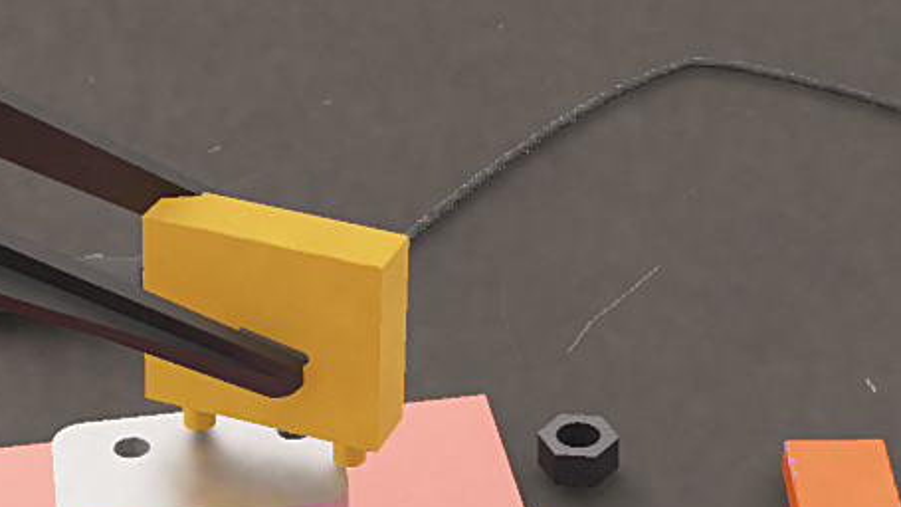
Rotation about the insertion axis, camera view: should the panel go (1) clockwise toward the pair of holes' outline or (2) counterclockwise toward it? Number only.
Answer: 2
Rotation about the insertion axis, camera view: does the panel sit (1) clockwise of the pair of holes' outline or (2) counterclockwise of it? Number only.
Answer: 1
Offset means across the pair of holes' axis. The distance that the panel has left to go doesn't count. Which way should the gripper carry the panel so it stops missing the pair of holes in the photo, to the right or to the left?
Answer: It should carry it to the left.
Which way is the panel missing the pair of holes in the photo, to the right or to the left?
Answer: It's missing it to the right.
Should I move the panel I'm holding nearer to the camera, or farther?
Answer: I should move it farther.
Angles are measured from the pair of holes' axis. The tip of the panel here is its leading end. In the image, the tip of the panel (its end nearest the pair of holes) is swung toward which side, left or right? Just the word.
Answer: left
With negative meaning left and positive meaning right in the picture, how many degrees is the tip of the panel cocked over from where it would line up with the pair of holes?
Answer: -3°
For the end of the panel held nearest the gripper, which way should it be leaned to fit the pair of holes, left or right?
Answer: left
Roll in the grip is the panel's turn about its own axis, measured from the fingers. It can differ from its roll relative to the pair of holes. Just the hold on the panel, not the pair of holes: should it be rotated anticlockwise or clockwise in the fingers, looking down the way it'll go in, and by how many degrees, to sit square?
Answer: Anticlockwise, 32°
